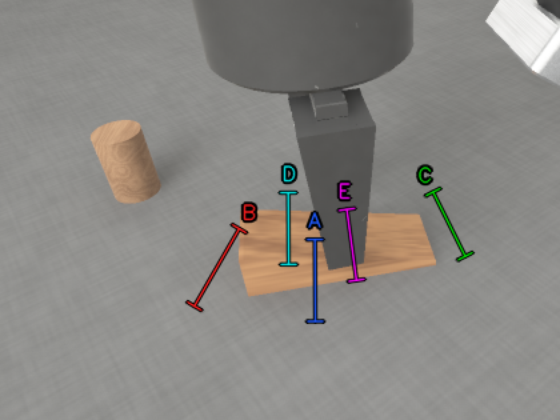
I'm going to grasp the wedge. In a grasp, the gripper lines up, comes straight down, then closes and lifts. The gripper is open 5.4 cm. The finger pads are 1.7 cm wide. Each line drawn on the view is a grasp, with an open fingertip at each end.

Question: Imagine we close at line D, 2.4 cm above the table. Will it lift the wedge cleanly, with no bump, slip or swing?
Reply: No.
